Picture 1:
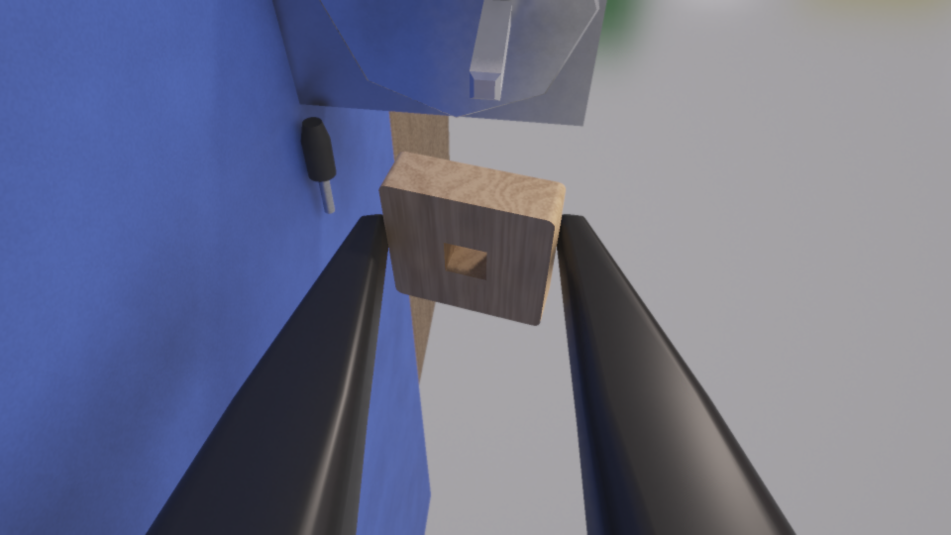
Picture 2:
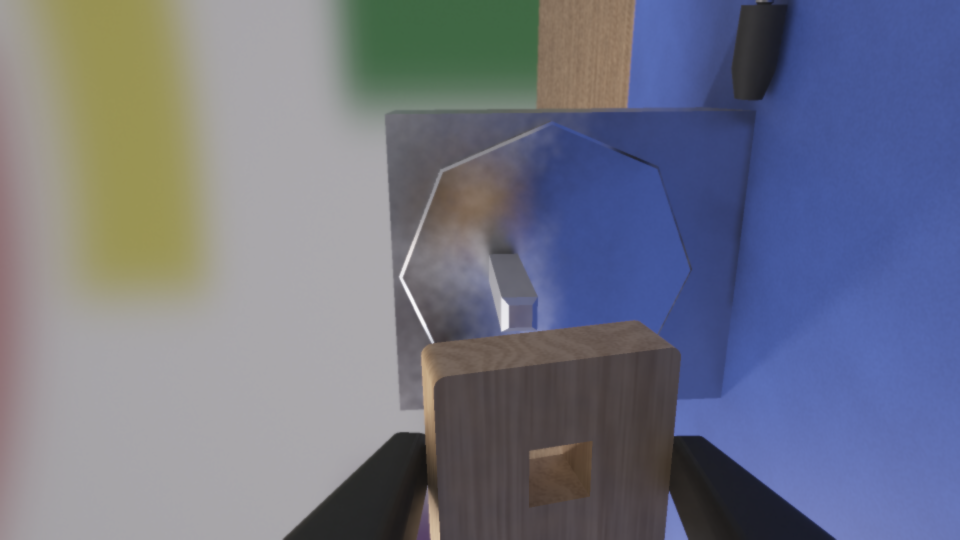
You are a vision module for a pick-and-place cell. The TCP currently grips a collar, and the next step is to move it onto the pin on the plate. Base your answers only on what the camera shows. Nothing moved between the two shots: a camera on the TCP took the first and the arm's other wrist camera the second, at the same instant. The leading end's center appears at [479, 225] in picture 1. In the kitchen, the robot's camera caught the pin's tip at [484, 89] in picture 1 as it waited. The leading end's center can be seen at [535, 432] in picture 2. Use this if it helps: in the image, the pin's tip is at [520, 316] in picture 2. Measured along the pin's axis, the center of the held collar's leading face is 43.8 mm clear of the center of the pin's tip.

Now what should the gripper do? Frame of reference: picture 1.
Tilt the collar's back end 10° right, pivoting on its leading end. Shift the collar 4 mm left. Then slide it straight on.
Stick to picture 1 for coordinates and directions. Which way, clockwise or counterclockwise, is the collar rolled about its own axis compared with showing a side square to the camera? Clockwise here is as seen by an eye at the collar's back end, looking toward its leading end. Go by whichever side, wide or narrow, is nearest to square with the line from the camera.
Counterclockwise
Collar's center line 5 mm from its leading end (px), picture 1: [472, 244]
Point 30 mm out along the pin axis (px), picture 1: [469, 174]
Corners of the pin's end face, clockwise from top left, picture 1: [474, 79], [495, 81], [494, 99], [474, 97]
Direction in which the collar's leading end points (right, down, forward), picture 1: [0.28, -0.75, 0.60]
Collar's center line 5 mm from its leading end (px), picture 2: [548, 453]
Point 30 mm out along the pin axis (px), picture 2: [544, 384]
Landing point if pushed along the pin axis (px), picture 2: [503, 316]
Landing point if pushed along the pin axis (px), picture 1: [499, 91]
